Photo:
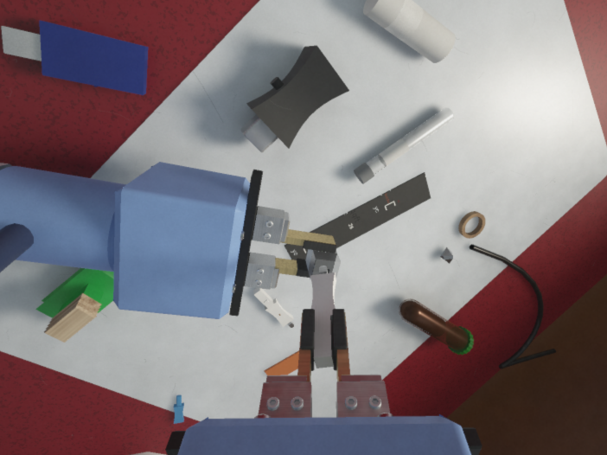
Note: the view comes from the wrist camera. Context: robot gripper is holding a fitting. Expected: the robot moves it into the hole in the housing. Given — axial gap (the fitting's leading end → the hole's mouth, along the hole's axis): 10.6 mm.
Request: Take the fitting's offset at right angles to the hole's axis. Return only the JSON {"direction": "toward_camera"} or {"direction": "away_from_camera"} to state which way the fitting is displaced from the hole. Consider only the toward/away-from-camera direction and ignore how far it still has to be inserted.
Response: {"direction": "toward_camera"}
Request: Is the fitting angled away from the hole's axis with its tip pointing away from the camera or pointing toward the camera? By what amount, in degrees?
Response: toward, 4°
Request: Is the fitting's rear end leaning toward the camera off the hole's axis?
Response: no
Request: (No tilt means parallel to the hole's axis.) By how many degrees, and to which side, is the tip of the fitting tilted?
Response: 11° to the right
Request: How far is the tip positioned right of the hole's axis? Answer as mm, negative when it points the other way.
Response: 0
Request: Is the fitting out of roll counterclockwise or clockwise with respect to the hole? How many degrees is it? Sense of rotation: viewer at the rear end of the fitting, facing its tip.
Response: Unclear from this view: probably between 4° clockwise and 34° counterclockwise. A closer look or another angle would help.
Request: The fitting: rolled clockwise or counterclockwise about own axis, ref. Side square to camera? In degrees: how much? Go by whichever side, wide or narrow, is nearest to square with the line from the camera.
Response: Unclear from this view: somewhere between 2° counterclockwise and 41° counterclockwise. A closer look or another angle would help.
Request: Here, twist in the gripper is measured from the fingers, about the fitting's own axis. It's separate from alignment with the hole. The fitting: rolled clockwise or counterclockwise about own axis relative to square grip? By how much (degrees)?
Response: Hard to tell from this view: somewhere between 12° clockwise and 27° counterclockwise. I'd look again from closer, or from another side.
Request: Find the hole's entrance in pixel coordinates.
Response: (325, 271)
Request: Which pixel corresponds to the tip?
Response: (323, 266)
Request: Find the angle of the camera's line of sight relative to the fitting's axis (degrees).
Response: 38°
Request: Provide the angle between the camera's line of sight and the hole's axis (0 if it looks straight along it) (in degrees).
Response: 33°
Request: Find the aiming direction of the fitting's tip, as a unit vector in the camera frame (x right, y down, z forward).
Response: [-0.01, -0.49, 0.87]
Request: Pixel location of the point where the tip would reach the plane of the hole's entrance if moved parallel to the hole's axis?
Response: (320, 257)
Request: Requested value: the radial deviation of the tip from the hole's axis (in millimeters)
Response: 10 mm
